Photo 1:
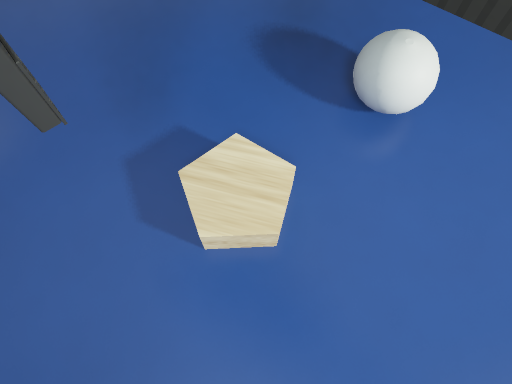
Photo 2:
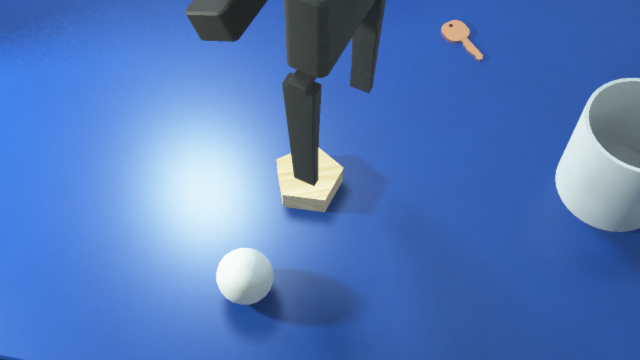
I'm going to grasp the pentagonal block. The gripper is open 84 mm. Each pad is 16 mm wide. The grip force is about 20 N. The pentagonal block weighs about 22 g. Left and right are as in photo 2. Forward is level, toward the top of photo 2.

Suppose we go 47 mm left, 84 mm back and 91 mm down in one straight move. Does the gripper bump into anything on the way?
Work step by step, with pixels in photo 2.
Path of the gripper's tip: (334, 131) to (271, 291)
Height above the table: 89 mm to -2 mm
After 76 mm, a finger hits the ball at (260, 268).
Answer: Yes
